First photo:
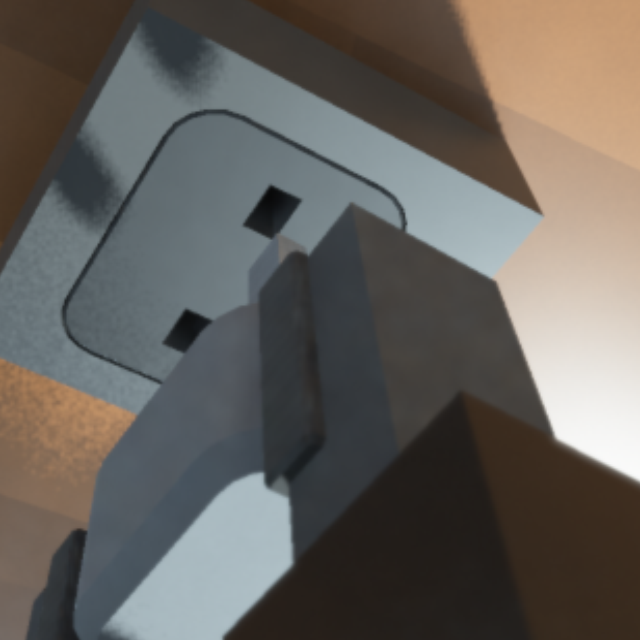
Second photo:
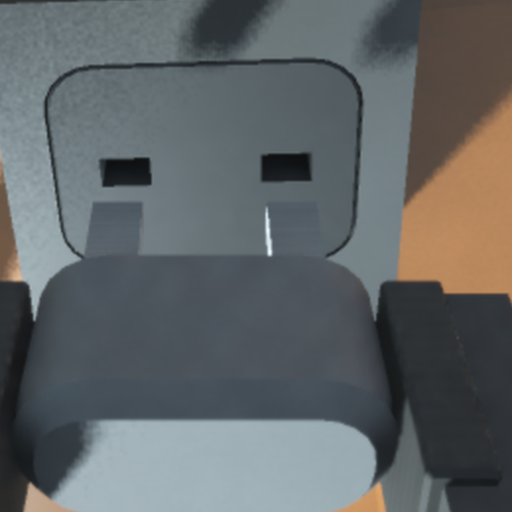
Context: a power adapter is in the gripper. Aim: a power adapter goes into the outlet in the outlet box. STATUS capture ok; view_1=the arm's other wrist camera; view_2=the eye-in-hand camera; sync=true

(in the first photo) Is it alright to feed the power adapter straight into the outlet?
Not yet. Roll the power adapter 2° anticlockwise, as seen from its back end. Then push it straight in.
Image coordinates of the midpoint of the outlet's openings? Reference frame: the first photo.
[228, 275]
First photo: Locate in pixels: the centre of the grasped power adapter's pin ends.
[228, 320]
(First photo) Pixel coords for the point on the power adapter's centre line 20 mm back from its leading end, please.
[226, 437]
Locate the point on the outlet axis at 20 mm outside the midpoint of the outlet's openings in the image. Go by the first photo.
[227, 377]
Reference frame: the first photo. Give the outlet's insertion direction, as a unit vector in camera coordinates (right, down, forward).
[0.00, -0.51, 0.86]
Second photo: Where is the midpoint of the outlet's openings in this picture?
[205, 170]
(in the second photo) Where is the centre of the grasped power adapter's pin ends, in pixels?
[204, 212]
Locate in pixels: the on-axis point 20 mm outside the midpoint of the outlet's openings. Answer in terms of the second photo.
[206, 267]
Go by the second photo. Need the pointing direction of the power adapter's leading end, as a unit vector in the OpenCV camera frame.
[0.00, -0.51, 0.86]
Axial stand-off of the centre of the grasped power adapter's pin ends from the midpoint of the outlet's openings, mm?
9 mm
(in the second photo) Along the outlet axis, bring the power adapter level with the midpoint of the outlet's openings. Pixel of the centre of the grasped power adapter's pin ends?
[204, 170]
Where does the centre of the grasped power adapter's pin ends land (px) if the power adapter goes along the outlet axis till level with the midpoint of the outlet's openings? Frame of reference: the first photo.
[228, 276]
